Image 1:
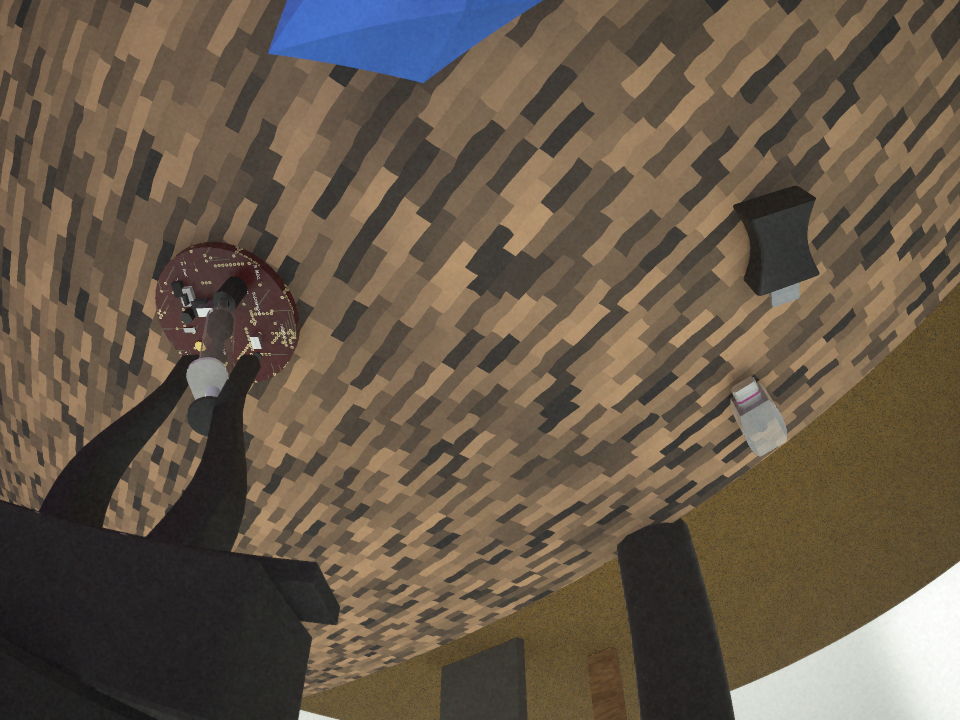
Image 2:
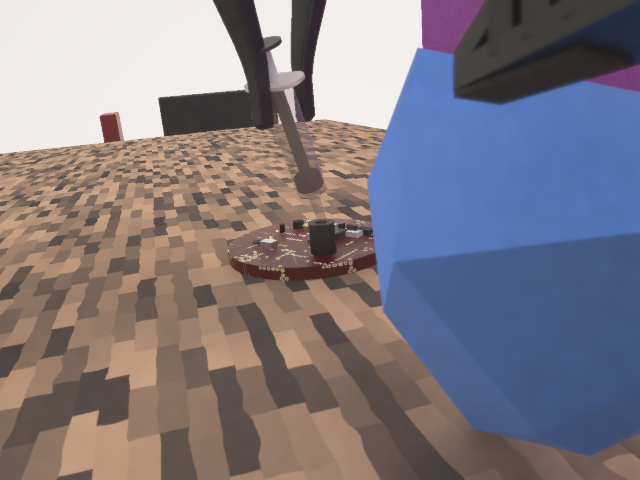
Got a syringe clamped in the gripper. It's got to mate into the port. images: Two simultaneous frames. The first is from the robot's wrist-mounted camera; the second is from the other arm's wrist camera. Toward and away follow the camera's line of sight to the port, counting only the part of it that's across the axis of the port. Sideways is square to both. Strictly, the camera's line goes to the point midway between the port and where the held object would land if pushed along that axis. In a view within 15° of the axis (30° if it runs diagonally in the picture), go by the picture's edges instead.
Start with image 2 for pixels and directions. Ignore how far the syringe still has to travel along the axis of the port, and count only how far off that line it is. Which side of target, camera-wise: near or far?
Near.
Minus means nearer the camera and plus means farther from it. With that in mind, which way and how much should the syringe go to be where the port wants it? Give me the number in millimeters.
+1.1 mm
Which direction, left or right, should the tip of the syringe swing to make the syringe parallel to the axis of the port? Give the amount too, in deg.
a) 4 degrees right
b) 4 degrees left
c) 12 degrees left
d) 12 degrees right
c
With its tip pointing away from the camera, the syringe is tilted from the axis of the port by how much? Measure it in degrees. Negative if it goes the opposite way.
18
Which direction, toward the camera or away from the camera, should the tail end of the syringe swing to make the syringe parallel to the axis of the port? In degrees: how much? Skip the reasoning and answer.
Away, 18 degrees
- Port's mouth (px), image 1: [223, 303]
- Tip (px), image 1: [223, 301]
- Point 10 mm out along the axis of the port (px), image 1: [215, 314]
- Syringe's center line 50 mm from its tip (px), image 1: [216, 358]
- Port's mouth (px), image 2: [321, 222]
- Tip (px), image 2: [322, 220]
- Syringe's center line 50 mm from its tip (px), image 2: [289, 127]
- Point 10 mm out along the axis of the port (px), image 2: [319, 201]
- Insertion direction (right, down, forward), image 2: [0.08, 0.96, 0.28]
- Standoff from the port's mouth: 1.0 mm
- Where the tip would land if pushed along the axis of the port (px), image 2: [322, 222]
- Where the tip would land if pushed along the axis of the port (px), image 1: [224, 300]
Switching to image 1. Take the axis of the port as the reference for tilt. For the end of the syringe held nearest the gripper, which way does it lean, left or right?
right
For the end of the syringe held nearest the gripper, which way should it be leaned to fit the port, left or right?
left
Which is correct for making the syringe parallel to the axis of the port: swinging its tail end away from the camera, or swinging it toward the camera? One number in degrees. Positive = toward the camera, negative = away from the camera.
-17
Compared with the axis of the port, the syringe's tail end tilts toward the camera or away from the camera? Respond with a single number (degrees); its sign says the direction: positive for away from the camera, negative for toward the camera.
-17
